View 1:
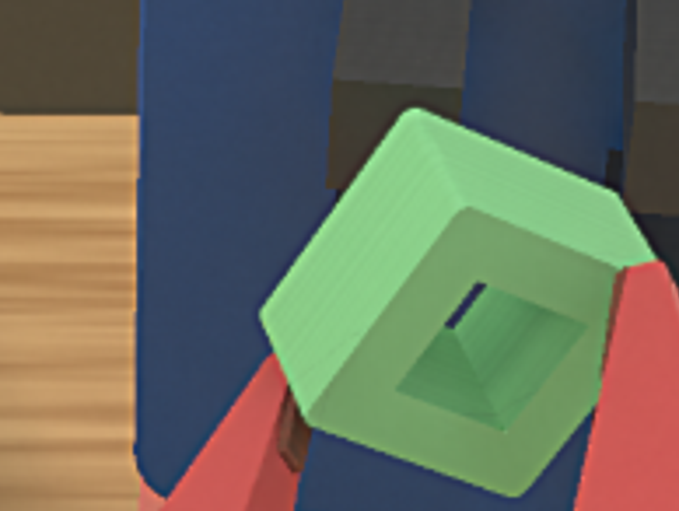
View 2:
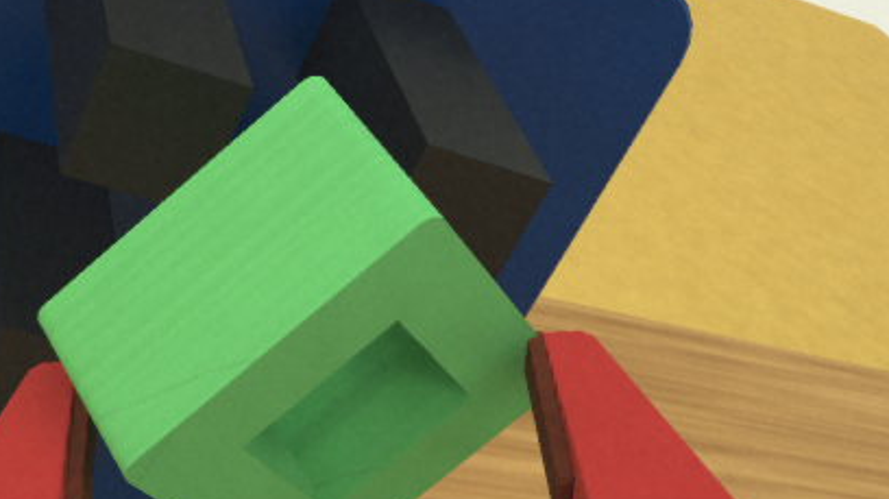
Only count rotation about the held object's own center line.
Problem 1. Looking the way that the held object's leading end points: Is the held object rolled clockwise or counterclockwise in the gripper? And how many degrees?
28° counterclockwise

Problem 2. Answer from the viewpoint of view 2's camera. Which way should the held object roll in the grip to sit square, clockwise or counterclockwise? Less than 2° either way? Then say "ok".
Clockwise
